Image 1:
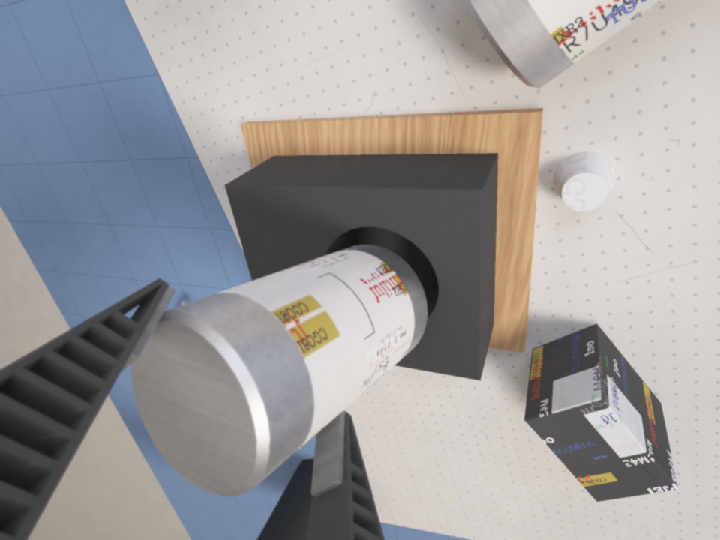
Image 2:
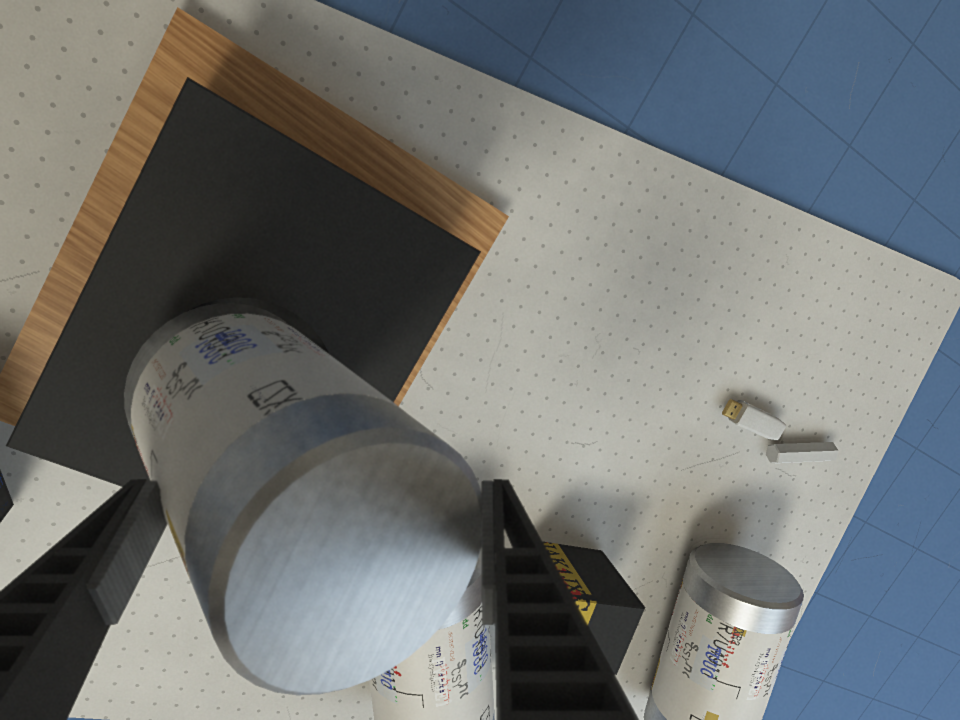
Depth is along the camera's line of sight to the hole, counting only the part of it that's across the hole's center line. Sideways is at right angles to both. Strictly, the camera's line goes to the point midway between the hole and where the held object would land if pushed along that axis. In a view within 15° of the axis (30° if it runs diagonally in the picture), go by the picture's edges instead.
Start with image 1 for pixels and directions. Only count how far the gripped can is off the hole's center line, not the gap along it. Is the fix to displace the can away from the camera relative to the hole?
No

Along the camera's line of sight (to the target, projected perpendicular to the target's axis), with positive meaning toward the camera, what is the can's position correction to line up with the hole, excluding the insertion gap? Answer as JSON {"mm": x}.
{"mm": 4.0}

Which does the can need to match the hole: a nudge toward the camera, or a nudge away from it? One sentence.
It needs a nudge toward the camera.

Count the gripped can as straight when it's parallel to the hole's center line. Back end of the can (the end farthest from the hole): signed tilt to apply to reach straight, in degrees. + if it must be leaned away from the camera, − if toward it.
10°

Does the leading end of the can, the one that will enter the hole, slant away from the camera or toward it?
away

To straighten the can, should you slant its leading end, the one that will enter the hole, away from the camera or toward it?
toward

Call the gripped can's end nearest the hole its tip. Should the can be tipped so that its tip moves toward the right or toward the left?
Its tip should move toward the left.

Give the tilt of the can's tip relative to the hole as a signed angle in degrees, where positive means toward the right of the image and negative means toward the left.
+16°

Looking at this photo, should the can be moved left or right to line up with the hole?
It should be moved left.

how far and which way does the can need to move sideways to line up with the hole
2.9 mm left

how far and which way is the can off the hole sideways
2.9 mm right
